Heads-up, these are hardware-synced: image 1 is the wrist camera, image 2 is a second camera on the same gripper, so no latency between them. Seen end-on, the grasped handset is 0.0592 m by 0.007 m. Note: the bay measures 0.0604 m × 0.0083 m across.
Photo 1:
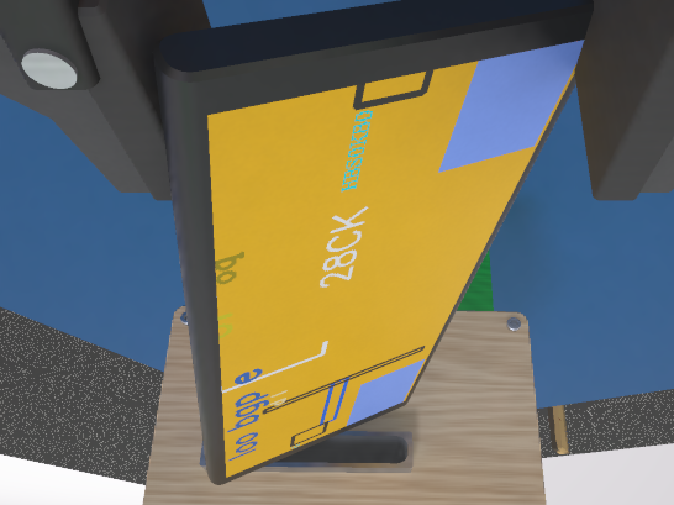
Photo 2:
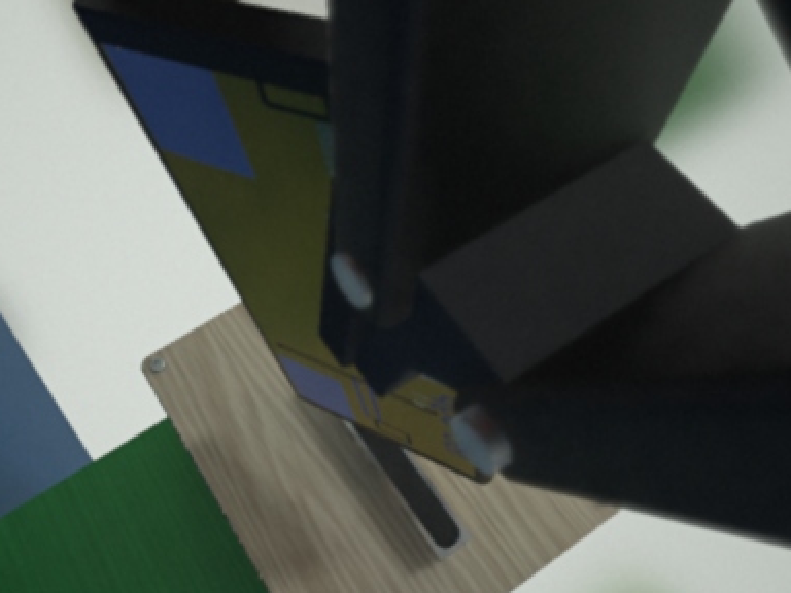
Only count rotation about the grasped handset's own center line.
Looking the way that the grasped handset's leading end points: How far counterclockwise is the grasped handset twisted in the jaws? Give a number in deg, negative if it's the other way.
+28

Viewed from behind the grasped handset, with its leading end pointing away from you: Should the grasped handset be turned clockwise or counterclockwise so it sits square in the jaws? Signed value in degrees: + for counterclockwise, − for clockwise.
-28

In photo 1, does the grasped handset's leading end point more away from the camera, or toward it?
Away
